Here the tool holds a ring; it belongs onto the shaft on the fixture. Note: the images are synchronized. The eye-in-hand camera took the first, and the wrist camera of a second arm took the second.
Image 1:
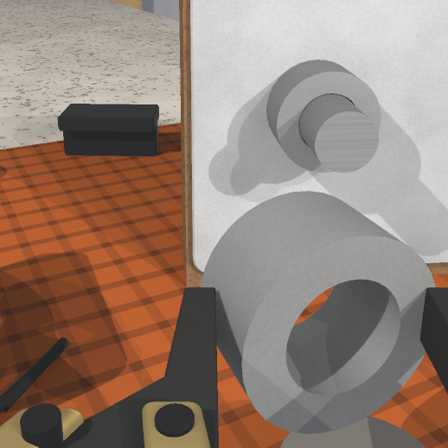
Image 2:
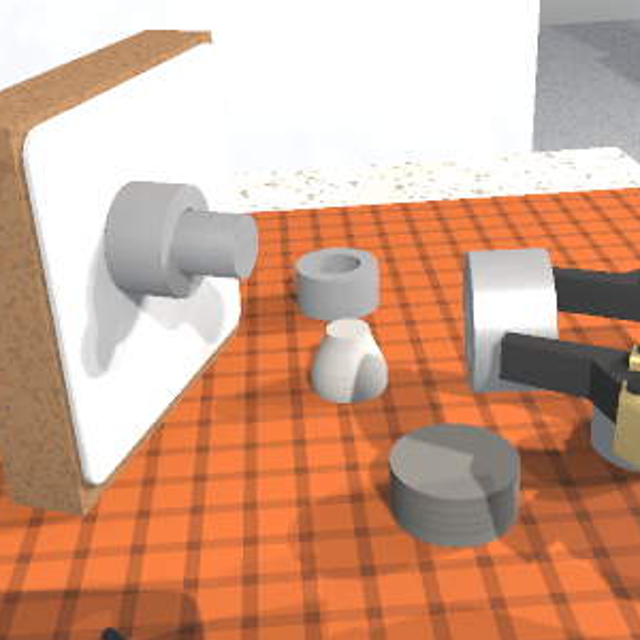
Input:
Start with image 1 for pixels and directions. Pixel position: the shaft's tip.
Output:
(346, 142)
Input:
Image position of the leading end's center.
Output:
(289, 279)
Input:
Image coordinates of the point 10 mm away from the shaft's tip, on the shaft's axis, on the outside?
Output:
(357, 154)
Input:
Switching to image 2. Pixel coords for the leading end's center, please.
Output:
(468, 321)
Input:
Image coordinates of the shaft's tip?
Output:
(246, 246)
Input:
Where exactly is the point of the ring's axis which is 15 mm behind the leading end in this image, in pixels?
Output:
(529, 319)
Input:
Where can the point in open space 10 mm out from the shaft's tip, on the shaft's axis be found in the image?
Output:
(277, 249)
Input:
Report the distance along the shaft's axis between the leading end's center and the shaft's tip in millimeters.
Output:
73.7 mm
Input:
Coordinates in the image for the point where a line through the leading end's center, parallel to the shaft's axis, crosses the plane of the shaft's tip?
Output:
(199, 294)
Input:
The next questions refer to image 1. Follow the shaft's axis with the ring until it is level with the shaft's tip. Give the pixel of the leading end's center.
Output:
(235, 146)
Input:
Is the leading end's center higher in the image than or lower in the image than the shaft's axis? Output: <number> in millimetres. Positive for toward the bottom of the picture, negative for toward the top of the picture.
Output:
0.0
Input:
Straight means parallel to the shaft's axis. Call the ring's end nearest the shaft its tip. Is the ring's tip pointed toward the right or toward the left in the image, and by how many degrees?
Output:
Toward the left, 15°
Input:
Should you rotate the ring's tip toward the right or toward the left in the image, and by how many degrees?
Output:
Toward the right, 15°
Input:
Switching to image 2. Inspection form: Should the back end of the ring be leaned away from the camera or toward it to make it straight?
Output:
The back end should be leaned 13° toward the camera.
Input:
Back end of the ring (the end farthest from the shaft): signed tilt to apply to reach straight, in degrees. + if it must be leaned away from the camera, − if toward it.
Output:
-13°
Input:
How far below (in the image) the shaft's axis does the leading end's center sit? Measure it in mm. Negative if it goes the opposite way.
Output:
+14.8
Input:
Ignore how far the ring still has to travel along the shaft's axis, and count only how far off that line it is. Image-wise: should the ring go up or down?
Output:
Up
